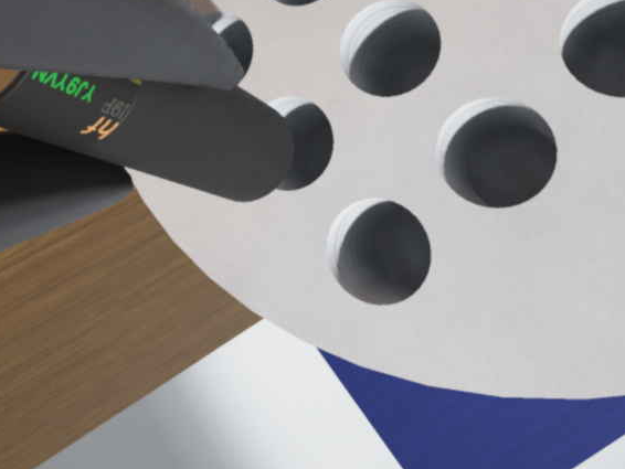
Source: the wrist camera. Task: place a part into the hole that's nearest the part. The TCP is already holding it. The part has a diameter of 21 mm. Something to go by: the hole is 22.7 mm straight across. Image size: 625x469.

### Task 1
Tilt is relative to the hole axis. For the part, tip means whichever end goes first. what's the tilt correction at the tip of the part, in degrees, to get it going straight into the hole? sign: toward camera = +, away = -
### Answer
-2.2°

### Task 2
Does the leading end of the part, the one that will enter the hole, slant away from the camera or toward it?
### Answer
toward

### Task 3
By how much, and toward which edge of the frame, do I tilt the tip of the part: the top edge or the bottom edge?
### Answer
5.5° toward the top edge

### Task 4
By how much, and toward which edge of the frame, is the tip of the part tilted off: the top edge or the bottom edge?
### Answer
5.5° toward the bottom edge

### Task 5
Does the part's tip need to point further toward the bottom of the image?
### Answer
No

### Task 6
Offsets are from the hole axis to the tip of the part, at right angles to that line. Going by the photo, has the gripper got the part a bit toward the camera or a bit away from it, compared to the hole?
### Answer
A bit toward the camera, 2 mm.

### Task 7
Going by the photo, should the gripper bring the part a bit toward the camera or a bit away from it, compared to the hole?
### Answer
A bit away from the camera, 2 mm.

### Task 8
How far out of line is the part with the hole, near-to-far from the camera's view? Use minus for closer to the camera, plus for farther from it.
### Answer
-2 mm

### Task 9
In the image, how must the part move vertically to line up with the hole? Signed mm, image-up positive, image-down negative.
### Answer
+4 mm

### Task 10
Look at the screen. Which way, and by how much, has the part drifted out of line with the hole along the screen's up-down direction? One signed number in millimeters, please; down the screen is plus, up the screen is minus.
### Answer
+4 mm
